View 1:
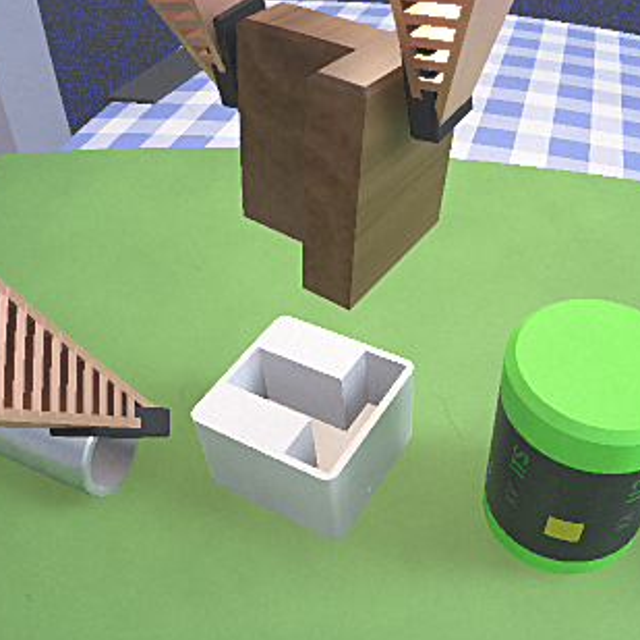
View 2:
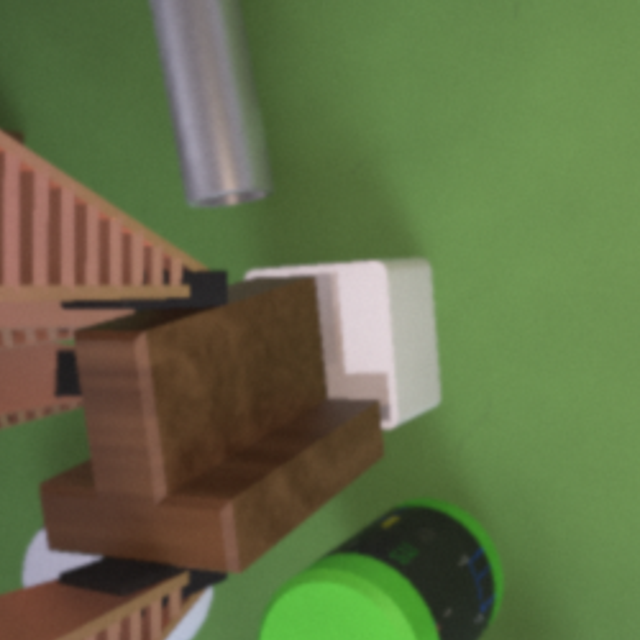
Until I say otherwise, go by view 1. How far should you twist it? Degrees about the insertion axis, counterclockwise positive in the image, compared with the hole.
+3

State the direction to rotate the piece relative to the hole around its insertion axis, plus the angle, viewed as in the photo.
counterclockwise, 3°

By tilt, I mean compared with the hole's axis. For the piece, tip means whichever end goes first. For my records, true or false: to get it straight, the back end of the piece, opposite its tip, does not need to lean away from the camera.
False

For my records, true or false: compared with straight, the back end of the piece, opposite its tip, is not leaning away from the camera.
True

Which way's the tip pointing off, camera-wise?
Away from the camera.

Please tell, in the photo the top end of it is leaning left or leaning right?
right

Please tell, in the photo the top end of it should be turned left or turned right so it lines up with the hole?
left

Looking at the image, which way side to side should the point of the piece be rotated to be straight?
Right

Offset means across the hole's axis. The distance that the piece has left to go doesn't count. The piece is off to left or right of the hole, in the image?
Right

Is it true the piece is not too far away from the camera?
No

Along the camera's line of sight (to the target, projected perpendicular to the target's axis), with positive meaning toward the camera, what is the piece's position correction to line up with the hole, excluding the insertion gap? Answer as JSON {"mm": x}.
{"mm": 14}
